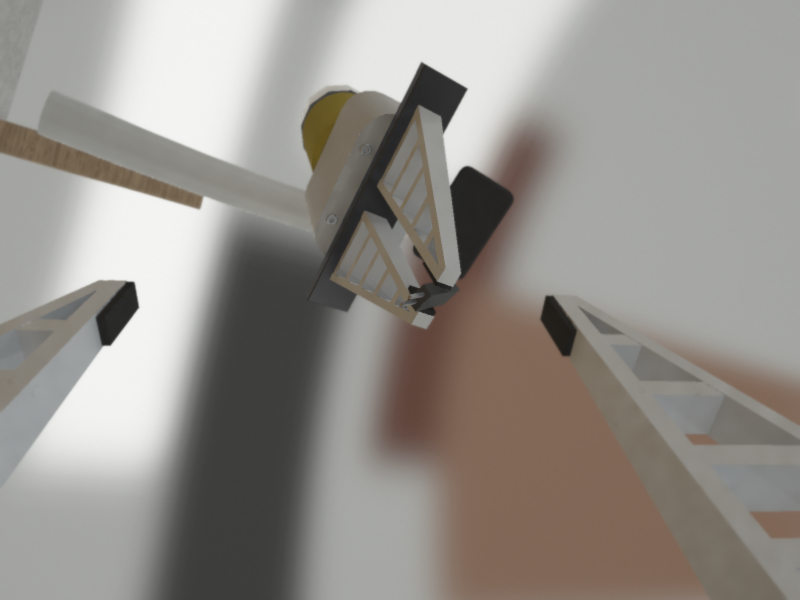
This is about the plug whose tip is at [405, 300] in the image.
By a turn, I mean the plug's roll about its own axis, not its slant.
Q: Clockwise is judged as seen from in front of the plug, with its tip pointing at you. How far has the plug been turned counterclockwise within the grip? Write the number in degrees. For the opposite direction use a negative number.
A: -15
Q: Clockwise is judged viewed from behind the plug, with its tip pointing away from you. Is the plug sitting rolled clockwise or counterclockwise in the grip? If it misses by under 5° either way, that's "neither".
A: counterclockwise
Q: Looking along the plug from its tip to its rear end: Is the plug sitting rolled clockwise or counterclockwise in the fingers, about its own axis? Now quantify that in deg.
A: clockwise, 15°
